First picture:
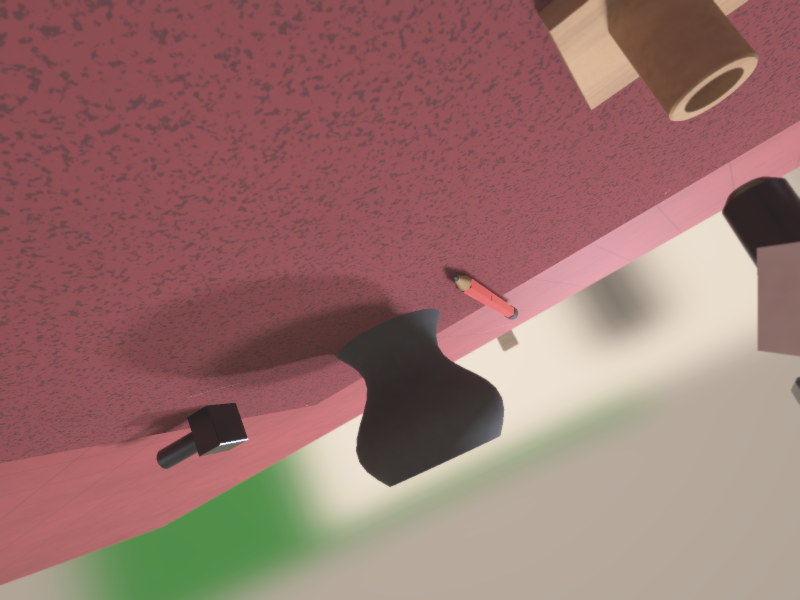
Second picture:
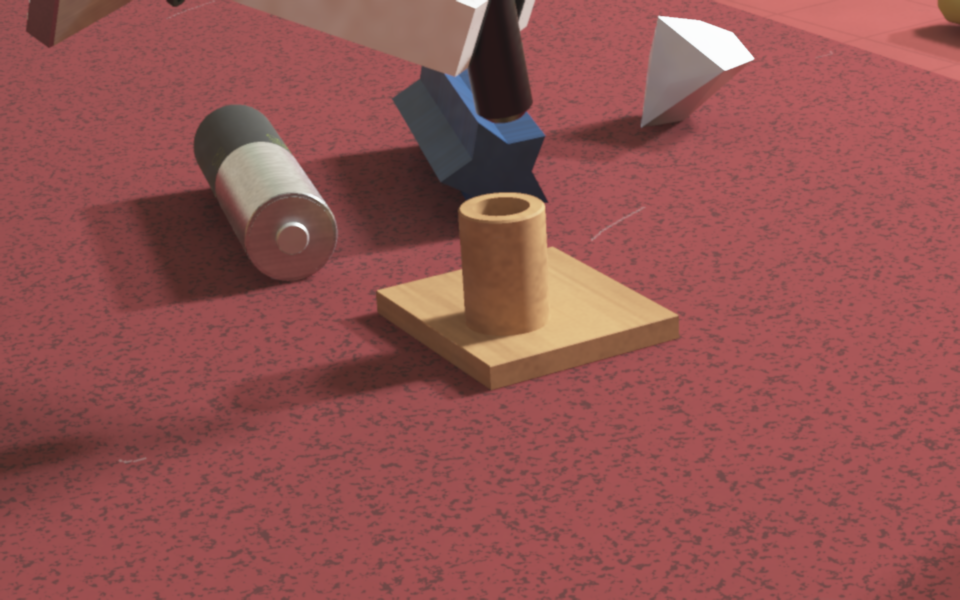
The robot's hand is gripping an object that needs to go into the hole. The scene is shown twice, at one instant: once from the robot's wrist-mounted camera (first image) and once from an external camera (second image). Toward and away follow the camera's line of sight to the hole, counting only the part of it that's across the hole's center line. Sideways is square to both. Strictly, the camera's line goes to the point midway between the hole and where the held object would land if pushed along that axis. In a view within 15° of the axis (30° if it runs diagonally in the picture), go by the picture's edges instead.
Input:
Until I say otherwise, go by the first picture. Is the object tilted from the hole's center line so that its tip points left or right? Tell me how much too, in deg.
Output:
right, 1 deg
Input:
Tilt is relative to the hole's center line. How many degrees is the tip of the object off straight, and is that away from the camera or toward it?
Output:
10°, away from the camera
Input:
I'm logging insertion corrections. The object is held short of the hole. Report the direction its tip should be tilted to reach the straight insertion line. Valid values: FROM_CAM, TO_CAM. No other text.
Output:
TO_CAM
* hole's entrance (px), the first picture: (713, 90)
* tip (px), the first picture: (747, 189)
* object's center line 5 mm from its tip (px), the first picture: (764, 213)
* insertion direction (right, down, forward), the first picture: [-0.40, -0.87, 0.29]
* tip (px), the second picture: (506, 115)
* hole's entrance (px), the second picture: (501, 206)
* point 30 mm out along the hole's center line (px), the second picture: (491, 39)
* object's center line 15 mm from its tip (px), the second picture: (490, 34)
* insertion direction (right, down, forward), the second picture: [0.06, 0.93, 0.37]
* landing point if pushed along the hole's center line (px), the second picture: (511, 213)
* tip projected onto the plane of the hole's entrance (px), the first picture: (687, 106)
